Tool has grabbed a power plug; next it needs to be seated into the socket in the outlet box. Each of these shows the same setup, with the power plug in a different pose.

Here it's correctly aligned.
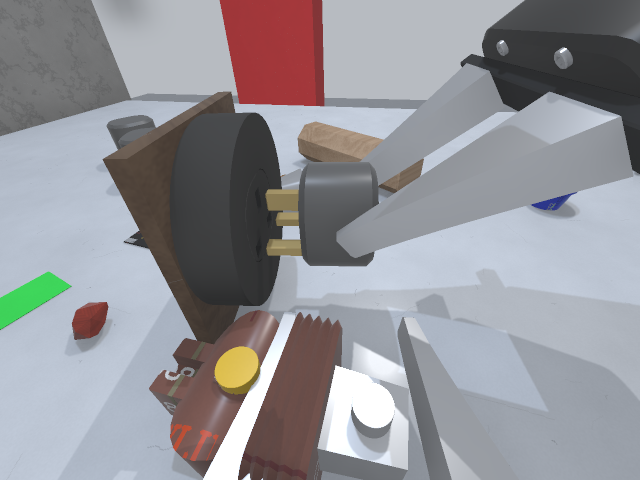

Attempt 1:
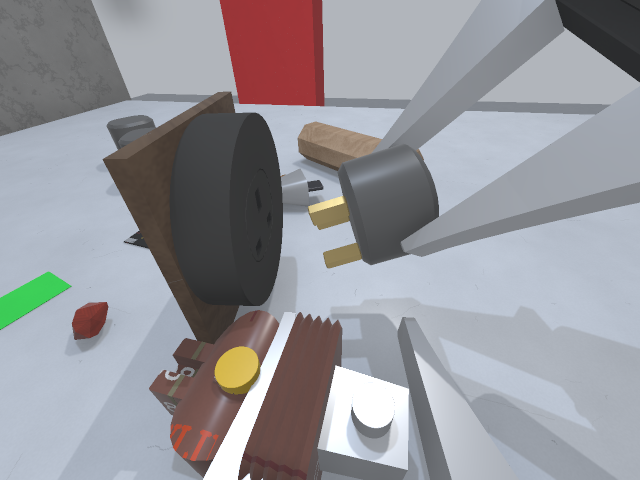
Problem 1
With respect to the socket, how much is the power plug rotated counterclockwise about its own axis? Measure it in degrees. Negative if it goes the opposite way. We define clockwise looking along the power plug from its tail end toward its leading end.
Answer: 15
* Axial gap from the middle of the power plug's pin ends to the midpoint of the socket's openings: 24.5 mm
